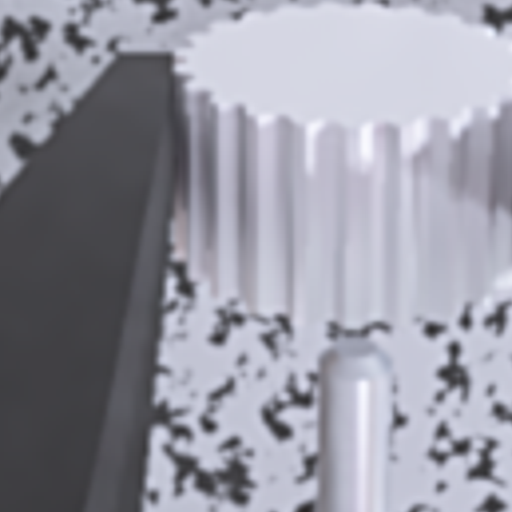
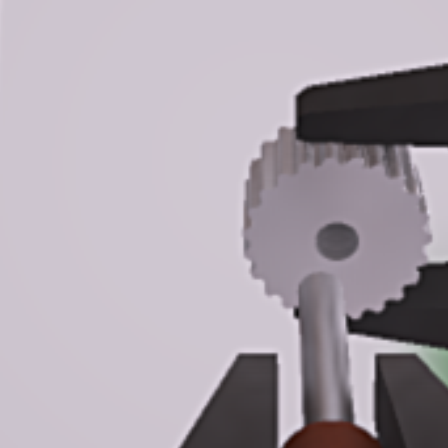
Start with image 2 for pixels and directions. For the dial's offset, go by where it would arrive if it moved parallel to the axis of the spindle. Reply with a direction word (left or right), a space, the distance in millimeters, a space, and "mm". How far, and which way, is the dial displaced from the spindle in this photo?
right 2.9 mm
